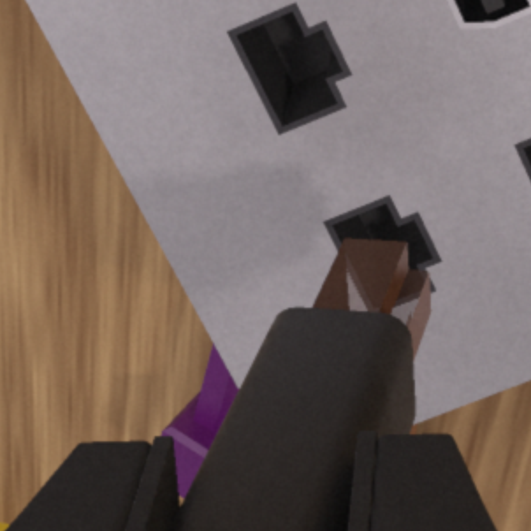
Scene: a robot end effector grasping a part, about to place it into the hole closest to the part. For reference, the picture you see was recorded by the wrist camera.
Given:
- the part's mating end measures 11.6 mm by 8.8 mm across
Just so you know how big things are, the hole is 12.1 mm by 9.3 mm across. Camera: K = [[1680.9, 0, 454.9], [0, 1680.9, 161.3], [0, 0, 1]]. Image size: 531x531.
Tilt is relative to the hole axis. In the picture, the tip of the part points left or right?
right
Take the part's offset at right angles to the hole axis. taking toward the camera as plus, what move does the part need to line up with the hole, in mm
-8 mm
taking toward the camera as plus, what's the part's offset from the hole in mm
+8 mm
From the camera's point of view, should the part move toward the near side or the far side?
Toward the far side.
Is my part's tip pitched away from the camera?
No.
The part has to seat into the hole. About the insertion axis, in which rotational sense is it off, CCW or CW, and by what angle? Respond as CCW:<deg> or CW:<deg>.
CW:22
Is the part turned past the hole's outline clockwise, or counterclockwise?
clockwise
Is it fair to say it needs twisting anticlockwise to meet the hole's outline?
Yes
